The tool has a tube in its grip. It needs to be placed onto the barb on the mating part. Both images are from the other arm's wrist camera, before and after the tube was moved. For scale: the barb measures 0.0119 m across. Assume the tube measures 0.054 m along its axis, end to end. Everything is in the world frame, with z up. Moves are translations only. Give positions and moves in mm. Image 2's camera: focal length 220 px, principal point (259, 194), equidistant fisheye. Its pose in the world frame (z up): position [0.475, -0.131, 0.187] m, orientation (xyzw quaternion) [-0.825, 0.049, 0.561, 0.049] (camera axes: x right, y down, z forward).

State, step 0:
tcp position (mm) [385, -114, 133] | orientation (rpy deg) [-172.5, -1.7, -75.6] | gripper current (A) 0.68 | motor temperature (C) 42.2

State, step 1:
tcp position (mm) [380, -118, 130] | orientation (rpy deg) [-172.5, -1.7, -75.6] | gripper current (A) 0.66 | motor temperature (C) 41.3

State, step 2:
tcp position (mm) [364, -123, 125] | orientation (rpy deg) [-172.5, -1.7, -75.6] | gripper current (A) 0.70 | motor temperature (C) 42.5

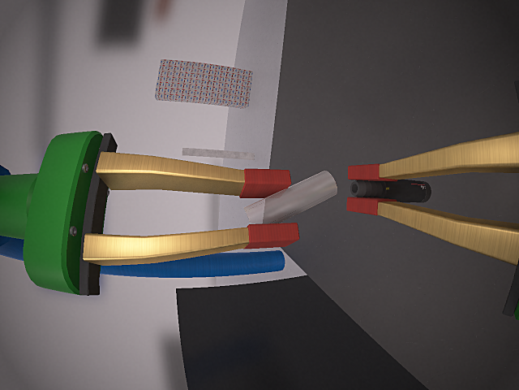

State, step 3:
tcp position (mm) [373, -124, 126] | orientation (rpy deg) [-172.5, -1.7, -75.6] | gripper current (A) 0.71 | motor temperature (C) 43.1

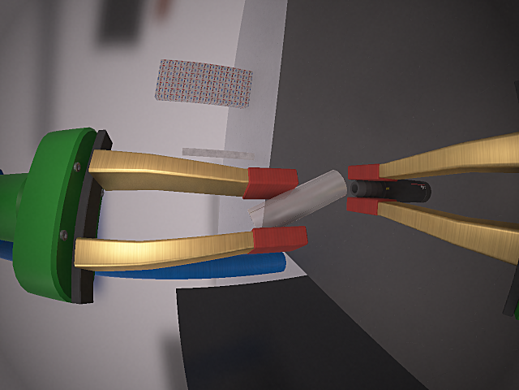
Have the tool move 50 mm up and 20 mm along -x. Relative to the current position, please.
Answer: [-20, 0, 50]
